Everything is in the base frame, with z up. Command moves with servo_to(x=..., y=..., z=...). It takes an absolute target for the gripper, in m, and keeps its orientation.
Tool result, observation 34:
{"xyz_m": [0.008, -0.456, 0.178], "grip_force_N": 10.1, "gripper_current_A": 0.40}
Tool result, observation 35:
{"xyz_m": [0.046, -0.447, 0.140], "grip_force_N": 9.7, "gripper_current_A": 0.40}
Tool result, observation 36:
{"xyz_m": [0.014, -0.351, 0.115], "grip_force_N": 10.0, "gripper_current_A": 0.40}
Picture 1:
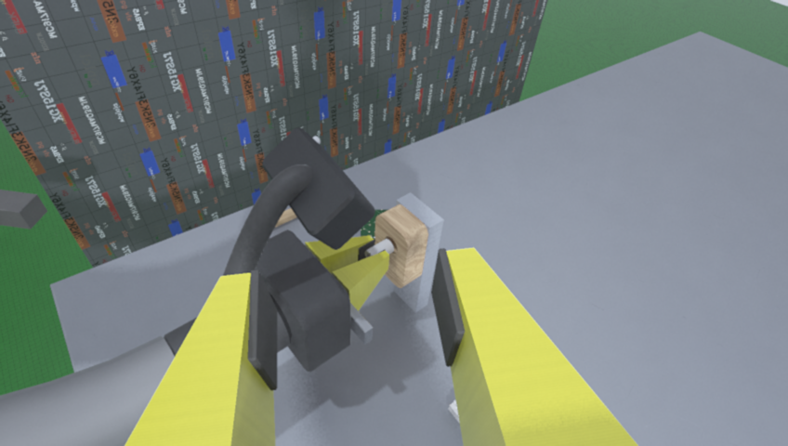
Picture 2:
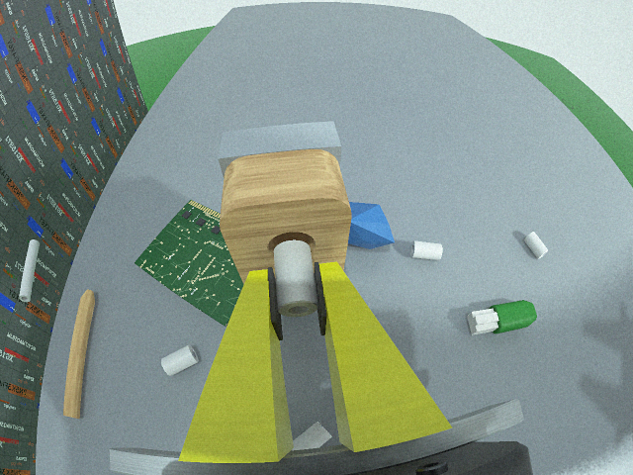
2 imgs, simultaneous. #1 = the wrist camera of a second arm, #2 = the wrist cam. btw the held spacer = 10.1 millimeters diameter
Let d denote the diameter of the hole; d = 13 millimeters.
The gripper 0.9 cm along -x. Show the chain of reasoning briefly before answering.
Now at [0.014, -0.351, 0.115]
Move by [-0.009, 0.000, 0.000]
x: 0.014 - 0.009 = 0.005
y: -0.351 + 0.000 = -0.351
z: 0.115 + 0.000 = 0.115
Answer: servo_to(x=0.005, y=-0.351, z=0.115)
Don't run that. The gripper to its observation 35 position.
servo_to(x=0.046, y=-0.447, z=0.140)
